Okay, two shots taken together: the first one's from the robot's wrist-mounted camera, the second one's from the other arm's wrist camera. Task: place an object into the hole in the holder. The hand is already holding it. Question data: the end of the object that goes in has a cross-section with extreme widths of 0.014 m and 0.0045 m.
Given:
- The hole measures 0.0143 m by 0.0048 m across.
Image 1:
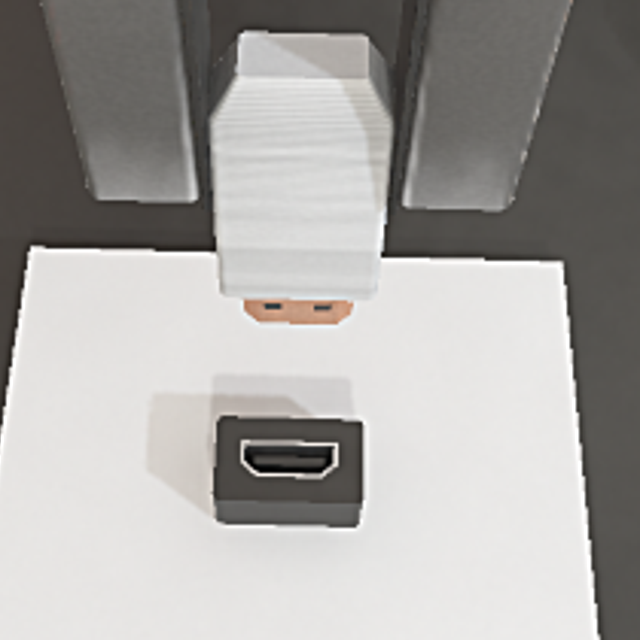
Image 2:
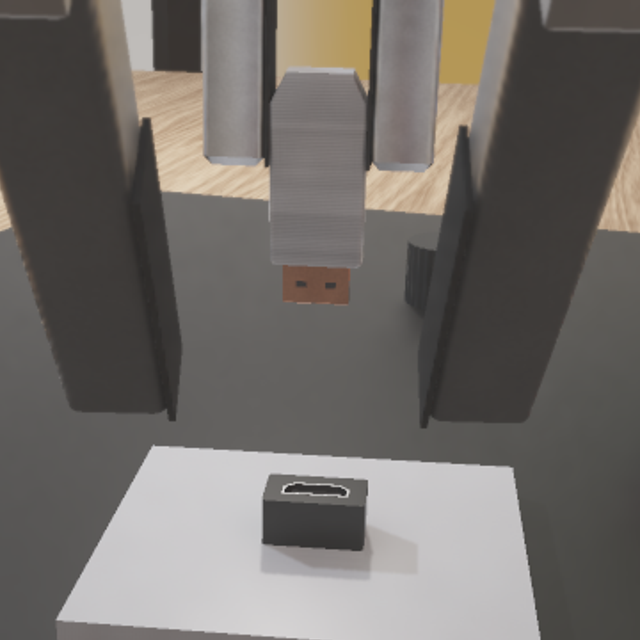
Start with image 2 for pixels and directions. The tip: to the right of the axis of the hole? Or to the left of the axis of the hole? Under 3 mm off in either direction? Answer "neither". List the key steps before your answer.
Tip at [316, 300], hole at [316, 489]
Gap along the axis ≈ 46.3 mm
Pushed straight in, it lands at [311, 494]
Its miss has a component of 4.4 px to the left
Scale that way ≈ 4.33 px/mm
Offset = 4.4 / 4.33 = 1.0 mm
Final answer: neither
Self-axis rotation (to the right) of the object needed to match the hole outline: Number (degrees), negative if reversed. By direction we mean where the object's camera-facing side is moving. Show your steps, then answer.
Across its tip, its midline runs from [283, 298] to [348, 301]
Matched to the hole, that would run from [283, 298] to [348, 301]
So it's rolled about 0°
Final answer: 0
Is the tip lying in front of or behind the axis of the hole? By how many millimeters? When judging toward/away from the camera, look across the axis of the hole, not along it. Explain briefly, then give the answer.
Image 2: tip at [316, 300], hole at [316, 489]
Image 1: tip at [297, 310], hole at [289, 459]
Let g be the gap along the axis, d the offset away from image 2's camera, and s the offset to the right in image 2
s ≈ -1.0 mm
In image 2 it looks 40.4 mm out along the axis: 0.9 g + 0.44 d = 40.4
In image 1 it looks 19.0 mm out along the axis: 0.36 g - 0.93 d - 0.06 s = 19.0
Solving: g = 46.1 mm, d = -2.5 mm
Final answer: In front, 2.5 mm
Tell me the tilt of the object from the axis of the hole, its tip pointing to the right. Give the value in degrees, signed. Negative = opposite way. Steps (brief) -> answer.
Tip at [316, 300]
30 mm back along its center line: [318, 160]
If it were straight, that would be at [319, 158]
The difference has a component of 0.7 px to the left
At about 4.94 px/mm, that's 0.7 / 4.94 = 0.1 mm
Its top leans asin(0.1 / 30) = 0° that way
Final answer: 0
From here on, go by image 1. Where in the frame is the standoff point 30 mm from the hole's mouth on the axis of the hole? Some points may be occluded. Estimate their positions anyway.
[290, 380]
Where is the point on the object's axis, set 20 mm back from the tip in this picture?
[299, 219]
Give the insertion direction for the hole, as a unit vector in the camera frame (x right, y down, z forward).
[-0.01, 0.53, 0.85]
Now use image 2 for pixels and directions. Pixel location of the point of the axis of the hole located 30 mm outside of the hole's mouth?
[319, 367]
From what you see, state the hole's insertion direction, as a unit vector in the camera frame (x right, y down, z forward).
[-0.02, 0.92, 0.39]
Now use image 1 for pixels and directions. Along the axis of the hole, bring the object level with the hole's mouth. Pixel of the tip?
[294, 444]
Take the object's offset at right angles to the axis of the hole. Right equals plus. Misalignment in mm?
0.8 mm
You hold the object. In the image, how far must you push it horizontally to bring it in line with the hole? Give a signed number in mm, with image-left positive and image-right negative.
+0.8 mm
